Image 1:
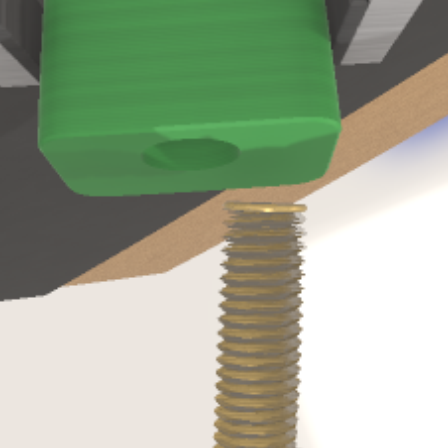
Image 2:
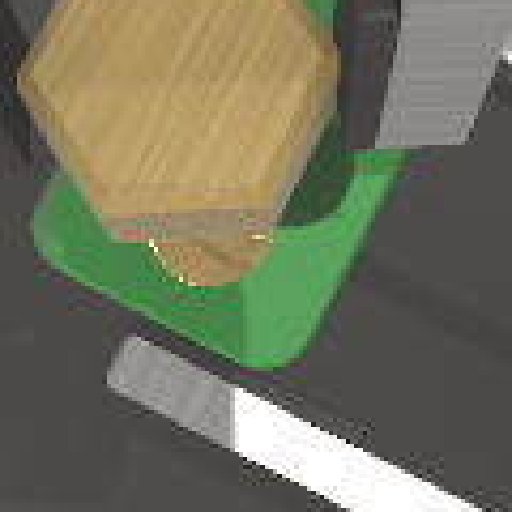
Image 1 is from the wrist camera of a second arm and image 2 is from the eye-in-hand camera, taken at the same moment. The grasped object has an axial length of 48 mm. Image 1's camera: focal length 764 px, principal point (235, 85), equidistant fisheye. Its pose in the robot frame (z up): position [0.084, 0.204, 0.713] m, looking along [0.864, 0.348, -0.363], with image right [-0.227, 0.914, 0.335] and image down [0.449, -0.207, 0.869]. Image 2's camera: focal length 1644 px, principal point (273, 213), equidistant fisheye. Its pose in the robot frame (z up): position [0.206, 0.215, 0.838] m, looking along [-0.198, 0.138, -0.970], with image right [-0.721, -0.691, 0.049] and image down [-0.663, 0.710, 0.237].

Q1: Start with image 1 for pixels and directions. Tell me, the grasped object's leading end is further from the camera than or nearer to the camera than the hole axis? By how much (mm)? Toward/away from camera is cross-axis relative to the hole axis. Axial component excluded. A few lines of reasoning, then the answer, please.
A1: Image 1: leading end at (265, 203), hole at (190, 155)
Image 2: leading end at (209, 225), hole at (288, 159)
Let g be the gap along the axis, d the offset away from image 1's camera, and s the offset to the right in image 1
s ≈ 9.7 mm
In image 1 it looks 7.1 mm out along the axis: 0.95 g + 0.32 d - 0.02 s = 7.1
In image 2 it looks -8.1 mm out along the axis: 0.21 g - 0.8 d - 0.56 s = -8.1
Solving: g = 6.0 mm, d = 4.9 mm
=> Further, 4.9 mm
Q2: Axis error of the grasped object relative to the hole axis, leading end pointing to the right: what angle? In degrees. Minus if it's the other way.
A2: 6
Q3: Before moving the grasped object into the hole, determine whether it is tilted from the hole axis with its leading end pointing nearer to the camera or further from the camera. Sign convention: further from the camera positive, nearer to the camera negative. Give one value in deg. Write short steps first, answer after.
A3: If it were straight, the grasped object would be seen about 75° from end-on
It's seen about 91° from end-on
Its back end leans 91 - 75 = 16° further from the camera, so its leading end points nearer to the camera
=> -16
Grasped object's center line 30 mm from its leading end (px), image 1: (256, 414)
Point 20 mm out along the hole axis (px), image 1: (198, 304)
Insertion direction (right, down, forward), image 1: [-0.07, -0.91, 0.40]
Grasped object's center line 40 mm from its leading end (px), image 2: (184, 102)
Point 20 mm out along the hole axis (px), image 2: (337, 153)
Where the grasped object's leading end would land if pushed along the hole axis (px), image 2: (199, 224)
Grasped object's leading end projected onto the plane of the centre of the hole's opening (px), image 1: (262, 162)
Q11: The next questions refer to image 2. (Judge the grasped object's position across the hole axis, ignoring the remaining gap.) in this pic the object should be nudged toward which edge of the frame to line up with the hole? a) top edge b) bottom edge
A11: a
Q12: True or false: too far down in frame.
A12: True
